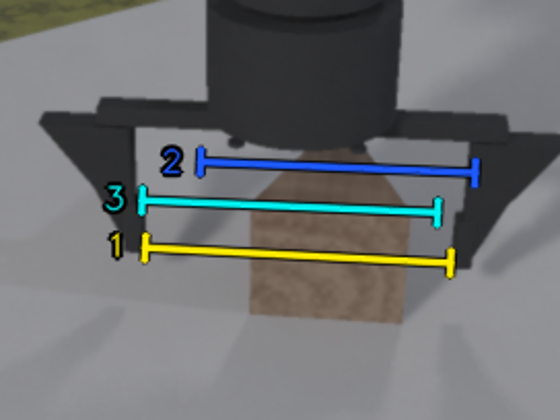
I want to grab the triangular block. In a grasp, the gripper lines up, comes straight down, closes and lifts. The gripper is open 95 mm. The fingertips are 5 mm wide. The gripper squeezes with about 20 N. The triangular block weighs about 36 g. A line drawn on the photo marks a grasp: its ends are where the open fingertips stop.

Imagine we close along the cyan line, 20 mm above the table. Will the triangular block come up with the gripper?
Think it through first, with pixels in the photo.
Open fingertips: [142, 200] and [437, 212]
Way in: clear.
The fingers overlap it by 19 mm from their tips.
Width at the pads: 22 mm
Once gripped, the pads press on it about 20° from head-on.
Weight: about 36 g
Center of mass: [331, 229], 13 mm horizontally from the middle of where it's gripped
The pads can hold that.
Answer: Yes
